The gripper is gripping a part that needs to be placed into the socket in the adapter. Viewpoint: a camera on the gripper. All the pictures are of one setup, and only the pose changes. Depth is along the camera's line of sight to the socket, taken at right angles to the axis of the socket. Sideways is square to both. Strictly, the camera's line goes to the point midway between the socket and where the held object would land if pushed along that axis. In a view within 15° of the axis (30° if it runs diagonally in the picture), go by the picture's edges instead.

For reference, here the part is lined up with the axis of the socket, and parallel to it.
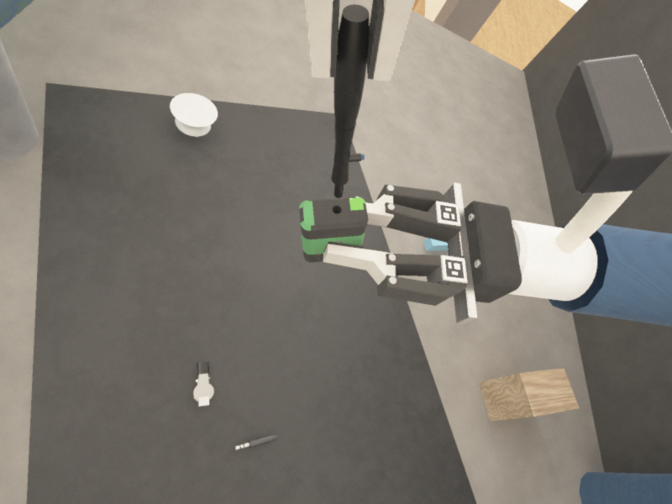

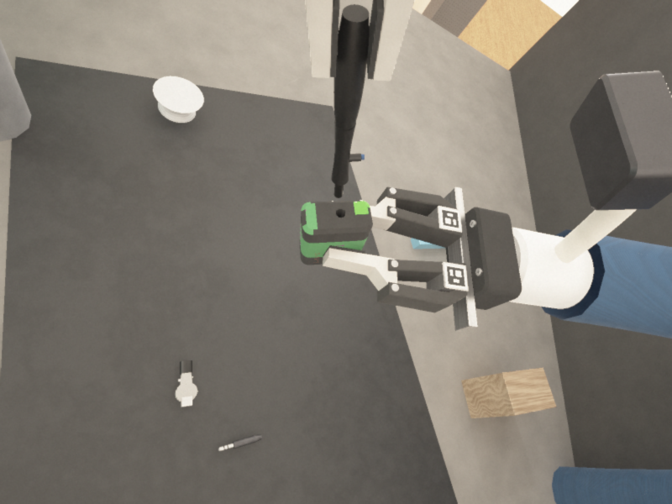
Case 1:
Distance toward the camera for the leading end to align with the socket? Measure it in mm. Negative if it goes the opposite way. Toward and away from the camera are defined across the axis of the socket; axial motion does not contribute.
6.0

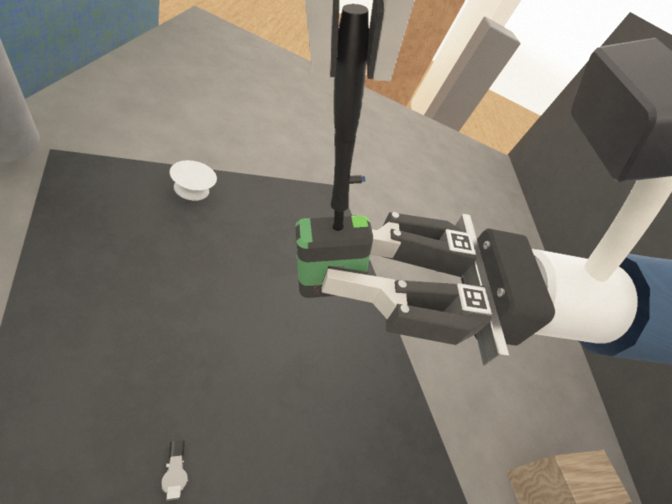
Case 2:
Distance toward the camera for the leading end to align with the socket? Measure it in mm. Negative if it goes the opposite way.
0.3

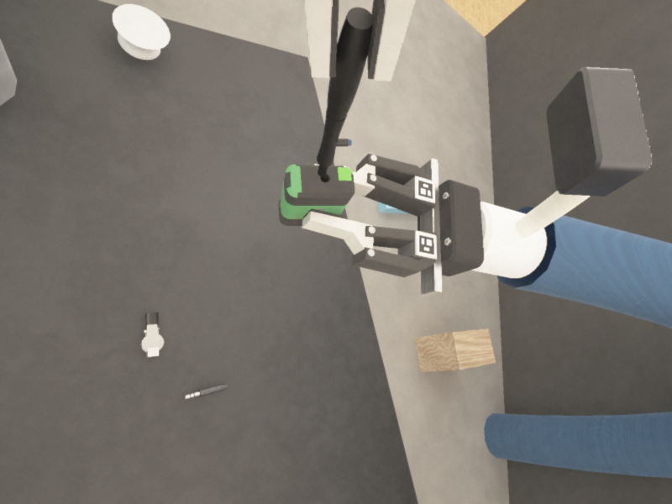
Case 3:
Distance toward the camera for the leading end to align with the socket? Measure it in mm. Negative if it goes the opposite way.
-1.3

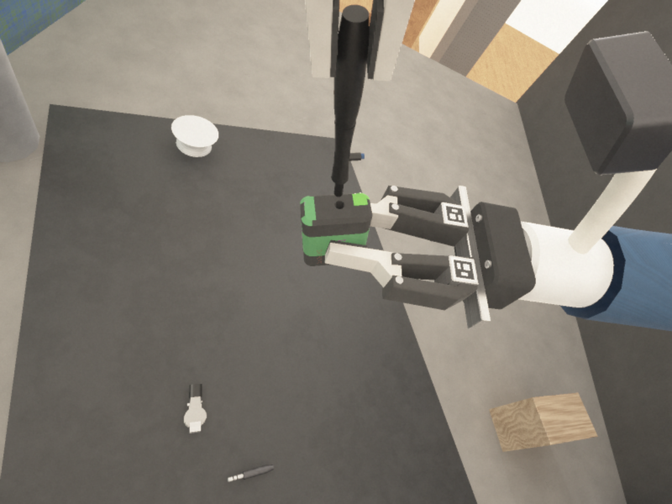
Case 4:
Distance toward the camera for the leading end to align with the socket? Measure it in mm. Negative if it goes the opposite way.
2.6

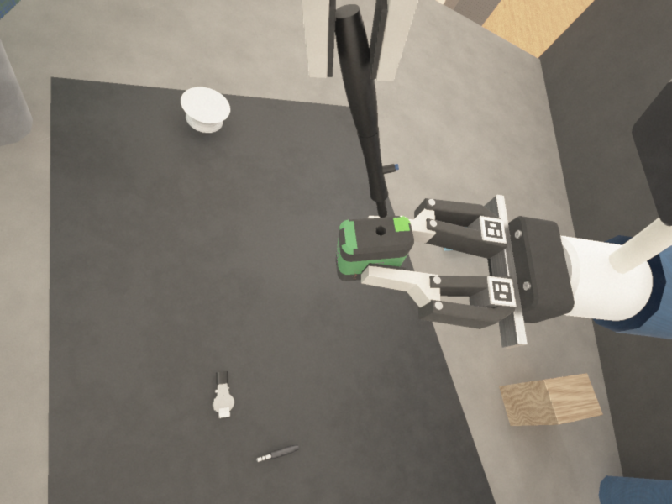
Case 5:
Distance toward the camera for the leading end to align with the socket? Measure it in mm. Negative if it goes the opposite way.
5.0

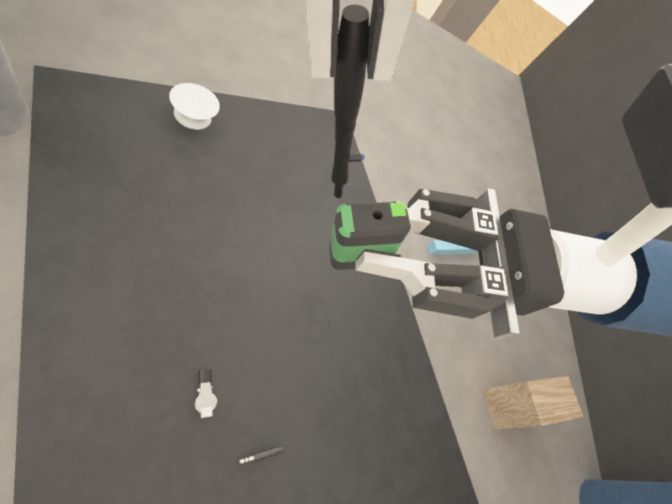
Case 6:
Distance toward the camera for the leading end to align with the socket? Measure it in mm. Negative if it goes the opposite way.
5.2

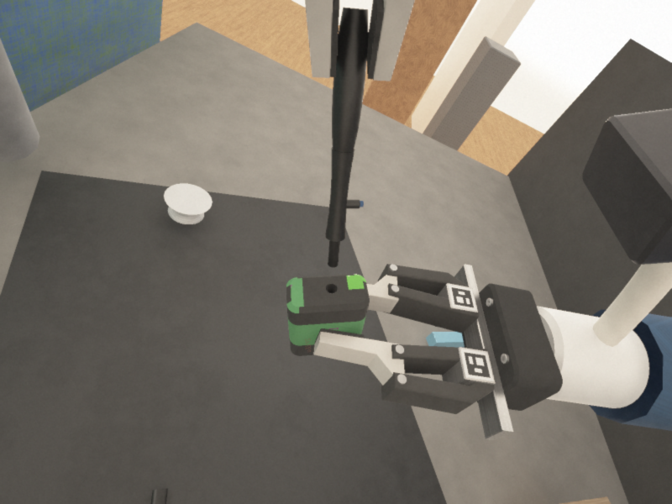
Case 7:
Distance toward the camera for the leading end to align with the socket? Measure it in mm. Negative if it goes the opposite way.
4.4
